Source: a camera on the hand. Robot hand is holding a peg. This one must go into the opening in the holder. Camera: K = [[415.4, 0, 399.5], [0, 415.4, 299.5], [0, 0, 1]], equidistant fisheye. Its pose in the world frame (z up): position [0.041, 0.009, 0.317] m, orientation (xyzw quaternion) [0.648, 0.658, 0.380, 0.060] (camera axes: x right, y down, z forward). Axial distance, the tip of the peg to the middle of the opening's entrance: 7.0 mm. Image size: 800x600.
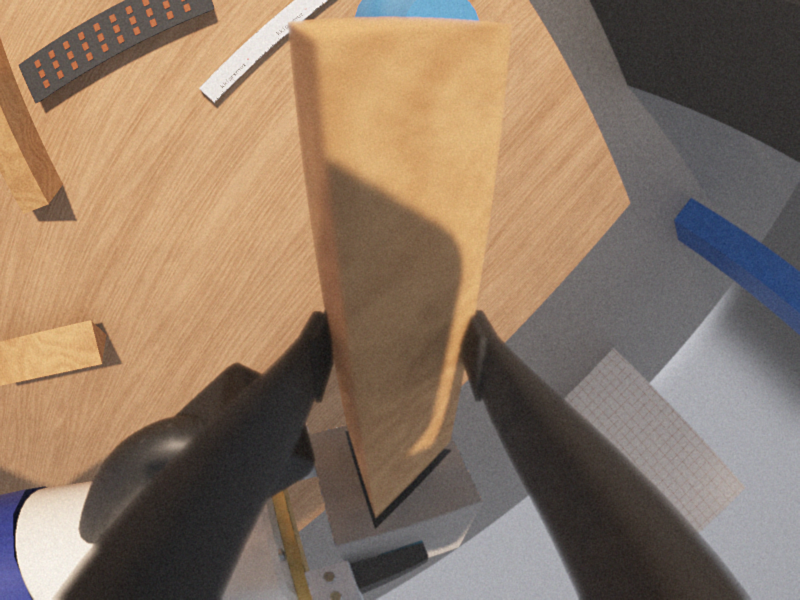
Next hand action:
It's lined up and straight, so slide it straight in.
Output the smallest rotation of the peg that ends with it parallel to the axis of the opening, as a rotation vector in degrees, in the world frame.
[0, 0, 0]
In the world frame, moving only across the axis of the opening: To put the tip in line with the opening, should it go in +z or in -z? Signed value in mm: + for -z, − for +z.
-0.4
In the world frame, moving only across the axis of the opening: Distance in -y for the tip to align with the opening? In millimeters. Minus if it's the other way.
0.4
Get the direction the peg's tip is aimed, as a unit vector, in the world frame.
[0.98, 0.19, -0.05]
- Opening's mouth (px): (390, 468)
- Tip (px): (390, 459)
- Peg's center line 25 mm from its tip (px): (389, 423)
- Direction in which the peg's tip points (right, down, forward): [0.00, 0.74, 0.68]
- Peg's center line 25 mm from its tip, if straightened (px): (389, 423)
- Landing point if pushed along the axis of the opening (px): (390, 467)
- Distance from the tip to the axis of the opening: 0.5 mm
